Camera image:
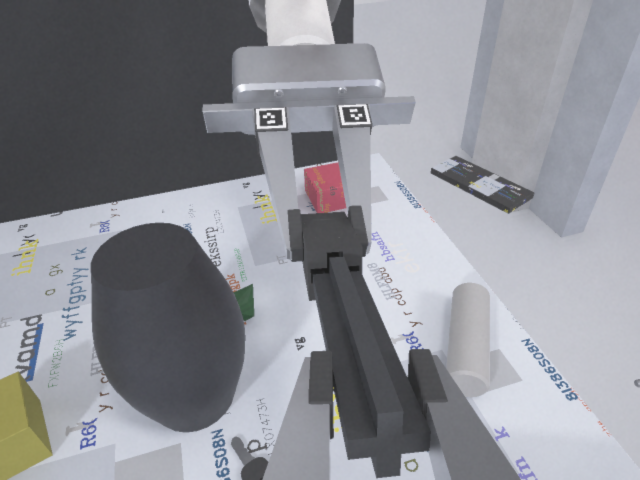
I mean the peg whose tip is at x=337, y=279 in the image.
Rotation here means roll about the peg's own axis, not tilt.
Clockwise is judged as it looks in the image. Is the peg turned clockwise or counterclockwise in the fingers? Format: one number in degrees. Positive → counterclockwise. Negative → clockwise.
0
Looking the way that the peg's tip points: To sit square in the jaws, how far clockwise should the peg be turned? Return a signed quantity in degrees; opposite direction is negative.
0
